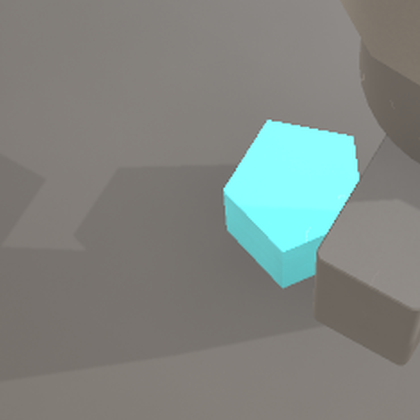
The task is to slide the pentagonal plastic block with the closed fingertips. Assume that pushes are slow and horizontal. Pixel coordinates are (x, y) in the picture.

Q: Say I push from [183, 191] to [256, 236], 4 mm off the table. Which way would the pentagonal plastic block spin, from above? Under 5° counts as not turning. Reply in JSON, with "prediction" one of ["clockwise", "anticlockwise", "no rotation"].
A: {"prediction": "anticlockwise"}

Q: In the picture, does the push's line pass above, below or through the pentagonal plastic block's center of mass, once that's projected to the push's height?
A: Below it

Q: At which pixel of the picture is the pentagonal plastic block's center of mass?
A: [297, 203]
